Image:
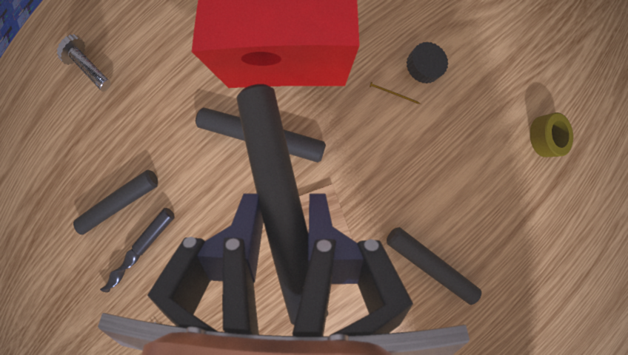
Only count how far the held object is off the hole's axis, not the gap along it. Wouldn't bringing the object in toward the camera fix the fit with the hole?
Yes
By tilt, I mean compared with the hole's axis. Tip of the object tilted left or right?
Left
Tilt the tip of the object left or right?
Right
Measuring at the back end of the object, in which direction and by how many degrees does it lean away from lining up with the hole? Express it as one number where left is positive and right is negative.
-13°
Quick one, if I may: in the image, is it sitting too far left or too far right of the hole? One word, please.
left
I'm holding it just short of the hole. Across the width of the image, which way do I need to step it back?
To the right.
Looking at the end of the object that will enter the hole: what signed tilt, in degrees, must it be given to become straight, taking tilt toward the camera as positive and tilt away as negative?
6°
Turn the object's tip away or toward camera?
toward
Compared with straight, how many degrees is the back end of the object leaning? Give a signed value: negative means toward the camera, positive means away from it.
-6°
